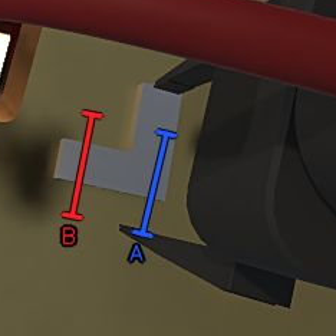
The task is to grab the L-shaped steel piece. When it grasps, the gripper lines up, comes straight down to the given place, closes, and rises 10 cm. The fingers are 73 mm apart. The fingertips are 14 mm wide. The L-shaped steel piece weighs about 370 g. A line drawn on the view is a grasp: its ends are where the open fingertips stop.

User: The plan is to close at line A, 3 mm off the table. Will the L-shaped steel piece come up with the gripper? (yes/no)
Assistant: no
